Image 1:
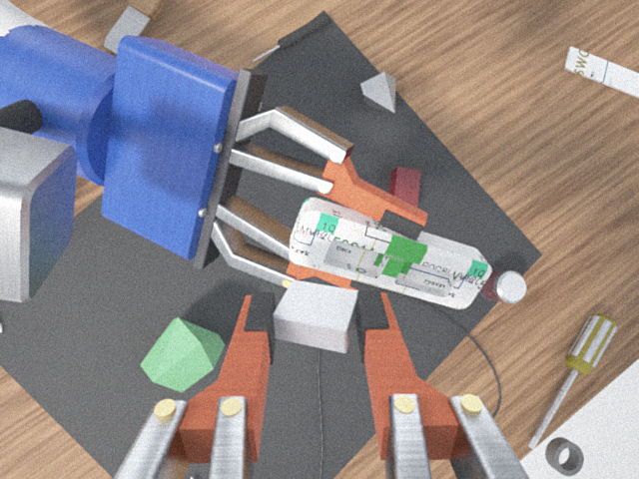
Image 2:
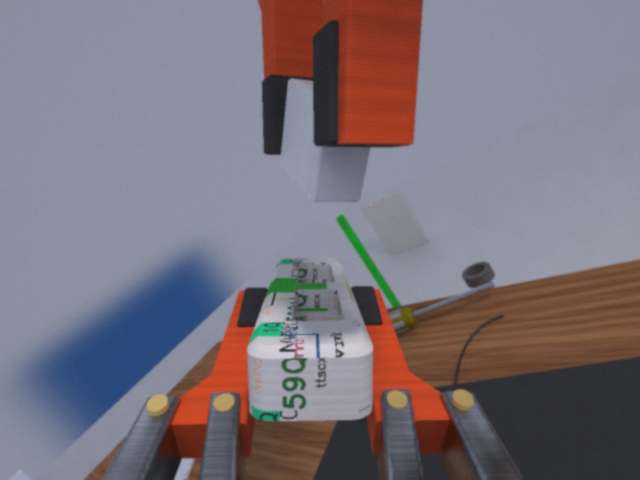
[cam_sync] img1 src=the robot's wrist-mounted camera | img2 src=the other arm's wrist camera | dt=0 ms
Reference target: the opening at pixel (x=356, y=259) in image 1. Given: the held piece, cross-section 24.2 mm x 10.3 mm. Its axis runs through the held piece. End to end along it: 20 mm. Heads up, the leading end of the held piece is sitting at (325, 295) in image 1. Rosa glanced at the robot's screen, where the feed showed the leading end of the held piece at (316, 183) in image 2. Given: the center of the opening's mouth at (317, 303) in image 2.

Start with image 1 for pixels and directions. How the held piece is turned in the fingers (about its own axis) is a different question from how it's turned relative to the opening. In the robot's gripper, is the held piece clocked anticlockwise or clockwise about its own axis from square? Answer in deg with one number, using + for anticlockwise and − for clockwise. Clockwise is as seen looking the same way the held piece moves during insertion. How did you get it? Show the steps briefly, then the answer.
Across its leading end, its midline runs from (295, 290) to (357, 301)
Square in the fingers, that would run from (295, 290) to (357, 301)
So it's rolled about 0°
So: 0
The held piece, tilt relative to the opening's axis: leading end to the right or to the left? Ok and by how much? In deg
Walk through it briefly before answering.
Leading end at (325, 295)
20 mm back along its center line: (308, 334)
If it were straight, that would be at (328, 335)
The difference has a component of 20.2 px to the left
At about 3.19 px/mm, that's 20.2 / 3.19 = 6.3 mm
Its tail end leans asin(6.3 / 20) = 18° that way, so its leading end points to the right
So: 18° right
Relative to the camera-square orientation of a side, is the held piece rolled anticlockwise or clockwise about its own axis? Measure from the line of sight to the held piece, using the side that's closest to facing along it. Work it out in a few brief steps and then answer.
Across its leading end, its midline runs from (295, 290) to (357, 301)
Square to the camera, that would run from (296, 282) to (355, 309)
So it's rolled about 19° anticlockwise
So: Anticlockwise
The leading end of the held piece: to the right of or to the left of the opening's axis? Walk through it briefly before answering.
Leading end at (325, 295), opening at (356, 259)
Gap along the axis ≈ 33.2 mm
Pushed straight in, it lands at (321, 248)
Its miss has a component of 32.2 px to the left
Scale that way ≈ 2.3 px/mm
Offset = 32.2 / 2.3 = 14.0 mm
So: Left
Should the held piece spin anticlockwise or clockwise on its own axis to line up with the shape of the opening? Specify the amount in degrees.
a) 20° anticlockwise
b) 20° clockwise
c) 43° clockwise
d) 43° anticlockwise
b
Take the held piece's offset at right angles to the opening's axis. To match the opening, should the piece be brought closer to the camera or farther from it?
Farther
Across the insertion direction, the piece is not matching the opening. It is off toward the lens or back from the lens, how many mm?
Toward the lens, 8.0 mm.
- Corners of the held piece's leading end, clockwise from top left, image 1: (294, 280), (358, 291), (357, 311), (295, 300)
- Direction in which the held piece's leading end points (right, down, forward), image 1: [0.30, -0.49, 0.82]
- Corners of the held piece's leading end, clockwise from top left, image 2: (282, 167), (317, 168), (356, 202), (314, 202)
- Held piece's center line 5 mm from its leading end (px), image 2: (319, 160)
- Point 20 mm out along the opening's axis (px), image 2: (316, 231)
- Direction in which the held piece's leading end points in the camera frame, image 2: [-0.13, 0.89, 0.43]
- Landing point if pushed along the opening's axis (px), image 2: (317, 325)
